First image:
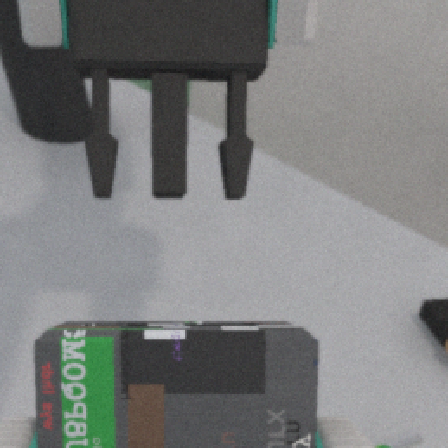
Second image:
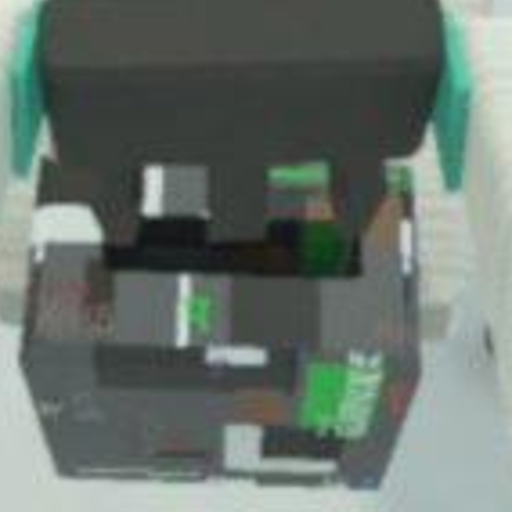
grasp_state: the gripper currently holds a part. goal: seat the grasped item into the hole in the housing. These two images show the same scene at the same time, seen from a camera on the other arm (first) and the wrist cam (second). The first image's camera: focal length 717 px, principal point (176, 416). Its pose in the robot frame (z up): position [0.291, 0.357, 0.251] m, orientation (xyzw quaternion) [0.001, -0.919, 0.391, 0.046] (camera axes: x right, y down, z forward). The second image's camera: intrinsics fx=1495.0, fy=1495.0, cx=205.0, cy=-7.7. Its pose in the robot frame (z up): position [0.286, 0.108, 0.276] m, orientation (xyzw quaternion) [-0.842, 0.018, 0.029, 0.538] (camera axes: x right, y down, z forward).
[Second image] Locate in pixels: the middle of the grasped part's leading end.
(235, 214)
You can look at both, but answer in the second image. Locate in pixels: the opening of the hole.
(232, 245)
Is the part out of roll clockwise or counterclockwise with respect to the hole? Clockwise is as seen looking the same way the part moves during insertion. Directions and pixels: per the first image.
counterclockwise
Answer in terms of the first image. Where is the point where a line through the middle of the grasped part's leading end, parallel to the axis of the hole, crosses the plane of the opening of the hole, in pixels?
(169, 323)
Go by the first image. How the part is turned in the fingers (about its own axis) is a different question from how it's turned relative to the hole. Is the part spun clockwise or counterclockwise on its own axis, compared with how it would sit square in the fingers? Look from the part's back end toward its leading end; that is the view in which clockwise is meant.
counterclockwise
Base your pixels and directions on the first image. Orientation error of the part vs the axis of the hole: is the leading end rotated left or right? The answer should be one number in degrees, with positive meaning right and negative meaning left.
0.0
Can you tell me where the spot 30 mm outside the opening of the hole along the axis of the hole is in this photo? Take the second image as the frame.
(235, 130)
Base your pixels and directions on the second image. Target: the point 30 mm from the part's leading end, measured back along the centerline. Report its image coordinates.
(239, 72)
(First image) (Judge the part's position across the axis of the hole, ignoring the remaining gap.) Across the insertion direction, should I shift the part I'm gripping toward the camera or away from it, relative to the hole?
I should shift it toward the camera.
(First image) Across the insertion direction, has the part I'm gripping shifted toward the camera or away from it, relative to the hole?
It has shifted away from the camera.
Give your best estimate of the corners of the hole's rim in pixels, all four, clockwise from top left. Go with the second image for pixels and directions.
(103, 212), (363, 221), (364, 280), (98, 271)
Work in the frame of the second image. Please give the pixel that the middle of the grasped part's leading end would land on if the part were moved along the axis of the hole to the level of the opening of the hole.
(232, 293)
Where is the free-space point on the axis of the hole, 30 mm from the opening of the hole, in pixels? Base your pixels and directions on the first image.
(170, 146)
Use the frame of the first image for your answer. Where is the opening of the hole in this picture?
(170, 325)
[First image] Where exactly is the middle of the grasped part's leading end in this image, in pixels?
(169, 197)
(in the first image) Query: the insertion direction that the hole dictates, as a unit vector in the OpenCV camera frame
[0.00, 0.98, 0.19]
